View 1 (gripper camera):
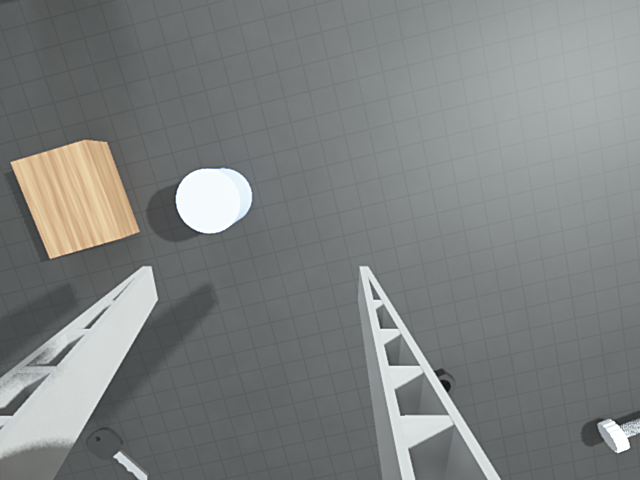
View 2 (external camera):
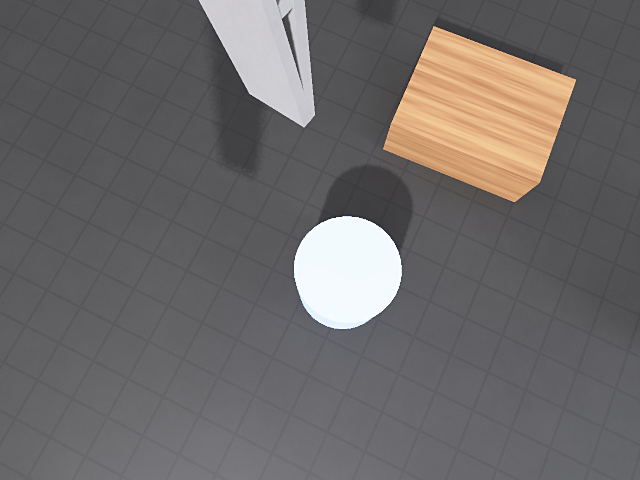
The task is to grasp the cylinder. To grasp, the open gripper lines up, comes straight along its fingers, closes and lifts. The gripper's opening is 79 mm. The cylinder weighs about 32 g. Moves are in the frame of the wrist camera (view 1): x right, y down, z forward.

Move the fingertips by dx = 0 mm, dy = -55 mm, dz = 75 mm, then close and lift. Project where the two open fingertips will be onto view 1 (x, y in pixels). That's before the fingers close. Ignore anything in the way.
(208, 173) and (346, 173)

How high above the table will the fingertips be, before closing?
24 mm

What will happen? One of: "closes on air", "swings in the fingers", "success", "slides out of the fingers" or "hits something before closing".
hits something before closing
